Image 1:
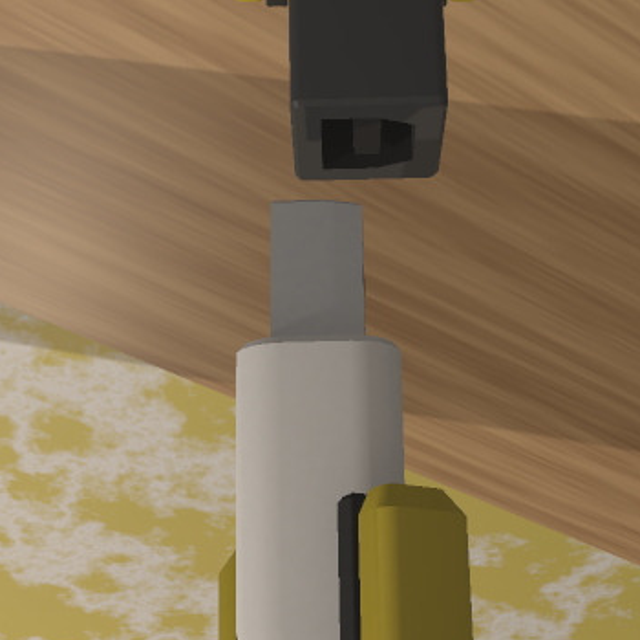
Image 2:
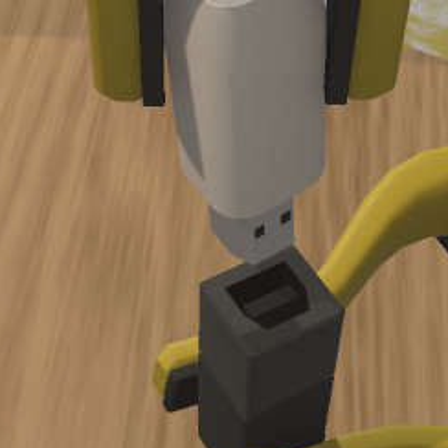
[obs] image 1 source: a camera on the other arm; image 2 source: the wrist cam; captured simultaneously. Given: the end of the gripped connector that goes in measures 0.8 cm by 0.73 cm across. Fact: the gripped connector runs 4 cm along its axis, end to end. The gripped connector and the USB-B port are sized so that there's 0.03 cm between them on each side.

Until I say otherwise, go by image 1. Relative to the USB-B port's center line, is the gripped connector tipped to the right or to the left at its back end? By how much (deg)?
0°
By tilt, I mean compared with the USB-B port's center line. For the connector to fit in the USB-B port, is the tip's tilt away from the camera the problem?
No
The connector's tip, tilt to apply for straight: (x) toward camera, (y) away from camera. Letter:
y
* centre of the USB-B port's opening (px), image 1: [367, 144]
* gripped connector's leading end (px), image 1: [318, 216]
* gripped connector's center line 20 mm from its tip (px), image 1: [321, 454]
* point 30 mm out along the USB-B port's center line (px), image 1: [378, 489]
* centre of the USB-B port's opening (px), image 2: [271, 296]
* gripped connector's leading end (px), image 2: [256, 235]
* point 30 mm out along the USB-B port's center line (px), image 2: [287, 110]
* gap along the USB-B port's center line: 7 mm
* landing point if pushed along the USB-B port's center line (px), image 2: [254, 271]
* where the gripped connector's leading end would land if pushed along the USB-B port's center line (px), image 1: [317, 144]
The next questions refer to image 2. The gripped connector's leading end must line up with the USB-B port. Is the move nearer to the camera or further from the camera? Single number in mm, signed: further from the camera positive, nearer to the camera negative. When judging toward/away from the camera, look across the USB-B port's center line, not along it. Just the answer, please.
-4
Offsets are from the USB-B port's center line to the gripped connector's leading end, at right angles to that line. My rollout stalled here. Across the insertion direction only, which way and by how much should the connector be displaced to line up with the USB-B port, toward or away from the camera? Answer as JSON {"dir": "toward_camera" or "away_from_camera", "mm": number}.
{"dir": "toward_camera", "mm": 4}
